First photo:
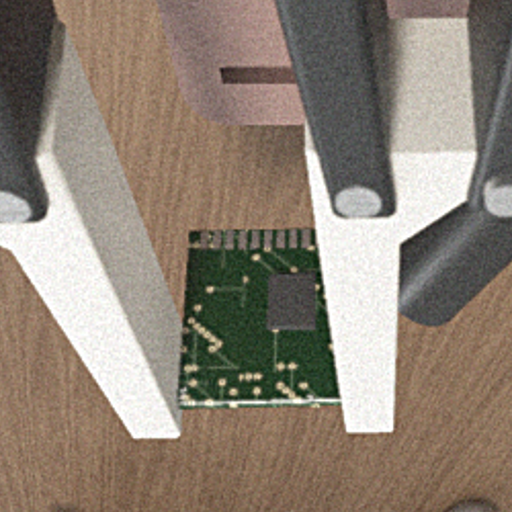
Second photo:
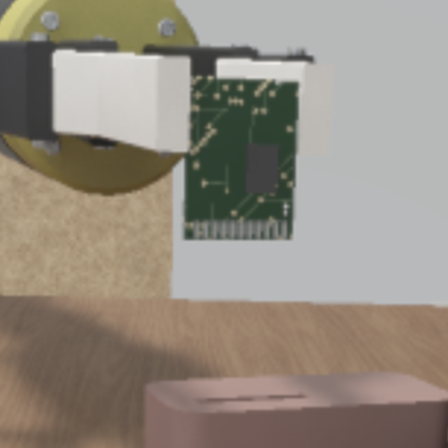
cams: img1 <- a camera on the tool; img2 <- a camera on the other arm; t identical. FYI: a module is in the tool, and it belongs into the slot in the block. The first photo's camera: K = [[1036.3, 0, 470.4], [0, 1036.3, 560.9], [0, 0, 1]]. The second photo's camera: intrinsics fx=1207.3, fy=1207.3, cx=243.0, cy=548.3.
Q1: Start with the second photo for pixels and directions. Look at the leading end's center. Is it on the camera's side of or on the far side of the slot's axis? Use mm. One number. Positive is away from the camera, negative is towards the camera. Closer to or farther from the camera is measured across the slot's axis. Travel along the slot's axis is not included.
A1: -1.2

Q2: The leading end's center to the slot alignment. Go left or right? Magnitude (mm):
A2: right, 4.1 mm

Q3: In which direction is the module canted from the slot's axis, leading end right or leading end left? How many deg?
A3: 0°
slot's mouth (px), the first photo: (297, 75)
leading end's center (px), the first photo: (267, 231)
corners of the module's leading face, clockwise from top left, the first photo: (189, 229), (343, 227), (344, 234), (191, 236)
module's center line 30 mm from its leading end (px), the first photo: (262, 390)
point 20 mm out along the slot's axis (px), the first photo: (296, 162)
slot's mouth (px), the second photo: (252, 398)
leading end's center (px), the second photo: (238, 240)
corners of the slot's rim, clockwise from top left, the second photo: (194, 399), (303, 394), (309, 397), (198, 403)
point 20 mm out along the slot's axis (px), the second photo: (255, 309)
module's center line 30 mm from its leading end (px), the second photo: (242, 91)
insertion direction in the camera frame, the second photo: [-0.03, 0.94, 0.34]
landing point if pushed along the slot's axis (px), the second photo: (233, 399)
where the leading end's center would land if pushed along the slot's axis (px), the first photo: (272, 73)
